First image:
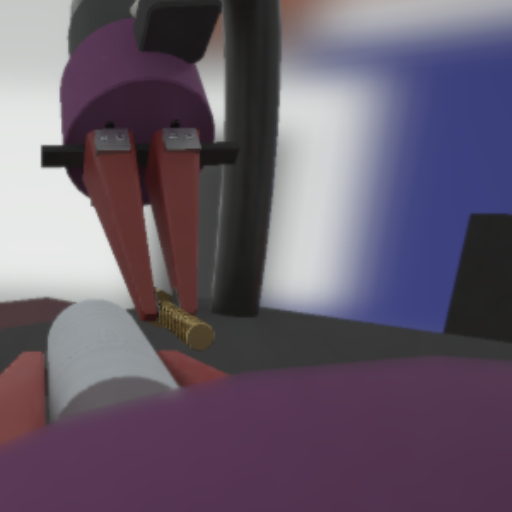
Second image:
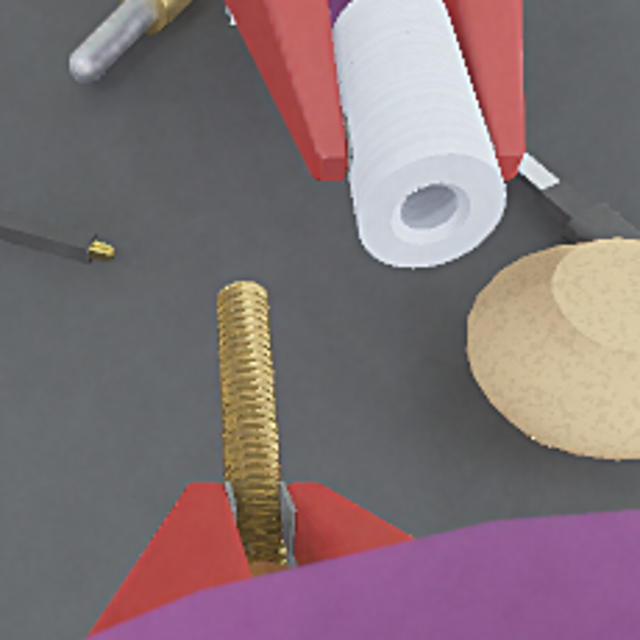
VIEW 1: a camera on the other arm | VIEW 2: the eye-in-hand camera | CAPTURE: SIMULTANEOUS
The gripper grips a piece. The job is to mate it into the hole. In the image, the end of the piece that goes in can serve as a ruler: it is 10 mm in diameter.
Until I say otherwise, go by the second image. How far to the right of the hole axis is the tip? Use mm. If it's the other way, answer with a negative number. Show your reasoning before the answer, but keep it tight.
Tip at [242, 297], hole at [430, 214]
Gap along the axis ≈ 19.1 mm
Pushed straight in, it lands at [238, 230]
Its miss has a component of 193.0 px to the left
Scale that way ≈ 5.12 px/mm
Offset = 193.0 / 5.12 = 37.7 mm
Answer: -37.7

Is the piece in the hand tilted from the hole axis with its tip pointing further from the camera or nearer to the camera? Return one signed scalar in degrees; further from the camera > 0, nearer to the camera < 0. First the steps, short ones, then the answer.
If it were straight, the piece would be seen about 45° from end-on
It's seen about 50° from end-on
Its back end leans 50 - 45 = 5° further from the camera, so its tip points nearer to the camera
Answer: -5

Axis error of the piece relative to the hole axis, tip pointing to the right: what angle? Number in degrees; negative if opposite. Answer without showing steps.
1
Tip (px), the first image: [200, 337]
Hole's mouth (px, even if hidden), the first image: [93, 344]
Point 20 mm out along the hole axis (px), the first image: [88, 326]
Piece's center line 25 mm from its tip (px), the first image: [180, 323]
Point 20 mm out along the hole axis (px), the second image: [448, 285]
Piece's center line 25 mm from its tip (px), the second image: [248, 405]
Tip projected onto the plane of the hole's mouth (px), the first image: [219, 355]

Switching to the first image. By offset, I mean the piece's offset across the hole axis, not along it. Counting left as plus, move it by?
38.2 mm

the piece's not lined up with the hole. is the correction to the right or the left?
to the left
